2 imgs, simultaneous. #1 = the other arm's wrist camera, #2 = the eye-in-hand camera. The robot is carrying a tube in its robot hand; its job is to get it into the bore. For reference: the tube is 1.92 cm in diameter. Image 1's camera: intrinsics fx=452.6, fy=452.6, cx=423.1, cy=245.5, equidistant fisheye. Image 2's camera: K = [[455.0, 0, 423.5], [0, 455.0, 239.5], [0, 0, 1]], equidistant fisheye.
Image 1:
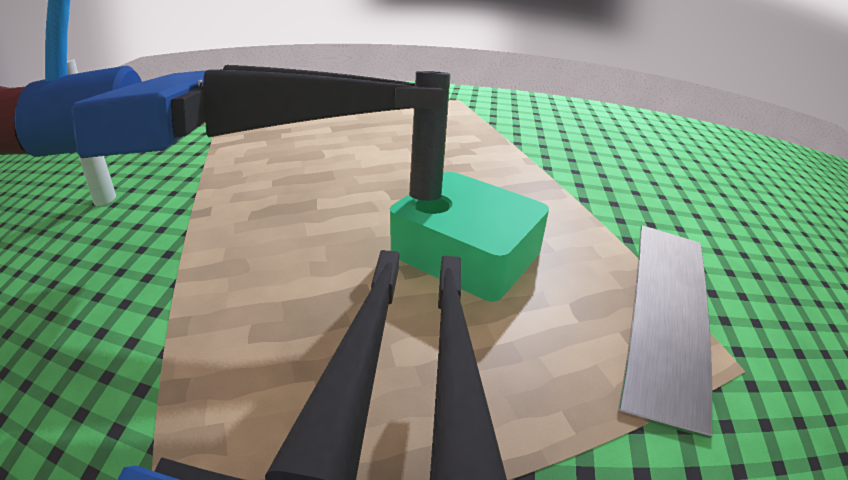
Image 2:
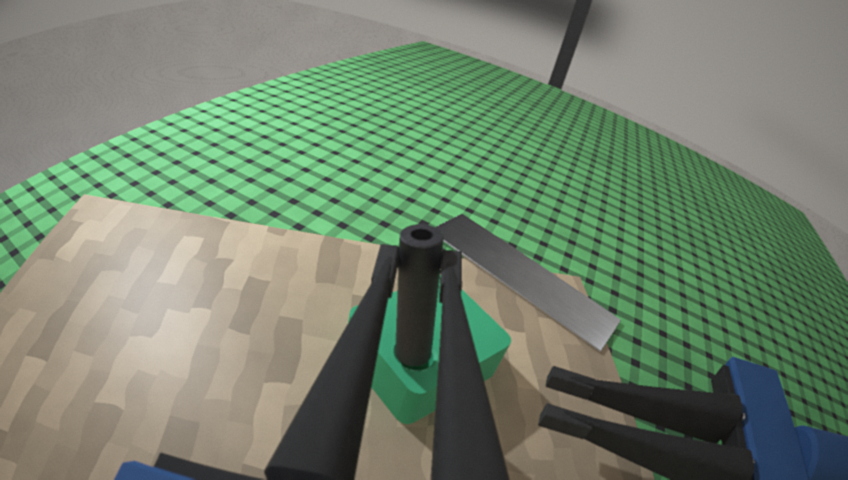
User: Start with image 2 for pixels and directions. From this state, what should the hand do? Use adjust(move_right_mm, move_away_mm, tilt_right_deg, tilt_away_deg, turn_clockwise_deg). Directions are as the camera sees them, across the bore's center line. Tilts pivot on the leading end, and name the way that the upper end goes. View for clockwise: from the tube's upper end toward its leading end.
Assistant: adjust(1.1, 4.2, 10, -2, 0)
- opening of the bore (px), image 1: (432, 203)
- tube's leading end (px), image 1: (425, 195)
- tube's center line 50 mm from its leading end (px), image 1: (430, 111)
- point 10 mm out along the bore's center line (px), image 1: (432, 188)
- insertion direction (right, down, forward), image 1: [-0.02, 0.81, 0.58]
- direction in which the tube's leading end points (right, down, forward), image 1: [-0.06, 0.90, 0.43]
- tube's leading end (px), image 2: (413, 352)
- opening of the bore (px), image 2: (415, 353)
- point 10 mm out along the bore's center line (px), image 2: (419, 341)
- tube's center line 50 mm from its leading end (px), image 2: (418, 276)
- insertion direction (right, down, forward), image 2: [-0.22, 0.78, 0.58]
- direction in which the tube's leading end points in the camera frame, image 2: [-0.06, 0.85, 0.53]
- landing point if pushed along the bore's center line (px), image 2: (411, 358)
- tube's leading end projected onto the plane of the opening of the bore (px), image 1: (425, 202)
